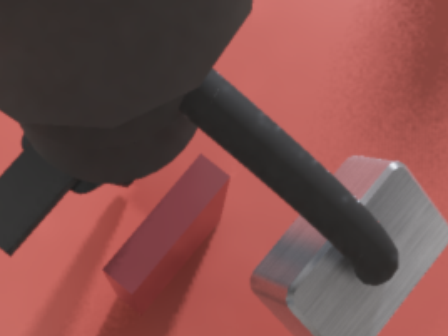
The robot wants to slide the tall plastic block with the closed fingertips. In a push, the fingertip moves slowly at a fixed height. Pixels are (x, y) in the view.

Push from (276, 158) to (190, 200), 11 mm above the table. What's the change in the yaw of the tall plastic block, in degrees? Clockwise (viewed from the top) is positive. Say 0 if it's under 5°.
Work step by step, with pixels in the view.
In the view, it goes mostly left.
The center of mass is at (168, 241). Projected to the push's height, it's at (169, 252).
The push's line passes above the center of mass.
Pushing left, above the center of mass, turns it counterclockwise.
Answer: -11
